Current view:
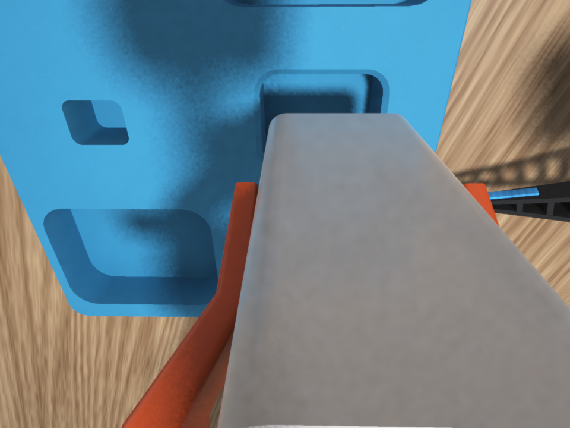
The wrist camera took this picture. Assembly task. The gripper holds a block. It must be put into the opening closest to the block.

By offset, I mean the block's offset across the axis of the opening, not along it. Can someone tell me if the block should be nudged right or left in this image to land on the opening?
It should be nudged left.
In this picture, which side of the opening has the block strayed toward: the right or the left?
It has strayed toward the right.
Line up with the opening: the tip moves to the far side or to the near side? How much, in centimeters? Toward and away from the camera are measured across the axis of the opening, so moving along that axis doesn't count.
0.36 cm to the near side
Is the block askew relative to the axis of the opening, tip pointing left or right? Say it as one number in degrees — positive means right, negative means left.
0
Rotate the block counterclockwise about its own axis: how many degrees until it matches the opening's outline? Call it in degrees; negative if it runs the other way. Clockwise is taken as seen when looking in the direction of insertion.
0
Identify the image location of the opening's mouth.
(320, 123)
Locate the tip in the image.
(335, 161)
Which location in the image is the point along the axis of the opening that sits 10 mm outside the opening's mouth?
(322, 132)
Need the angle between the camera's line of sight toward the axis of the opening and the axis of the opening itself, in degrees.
19
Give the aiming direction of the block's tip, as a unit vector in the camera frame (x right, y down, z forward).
[0.02, -0.53, 0.85]
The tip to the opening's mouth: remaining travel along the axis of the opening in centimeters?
2.82 cm
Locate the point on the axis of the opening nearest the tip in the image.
(326, 152)
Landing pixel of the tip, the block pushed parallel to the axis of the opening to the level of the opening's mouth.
(327, 131)
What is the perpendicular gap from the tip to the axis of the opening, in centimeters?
0.42
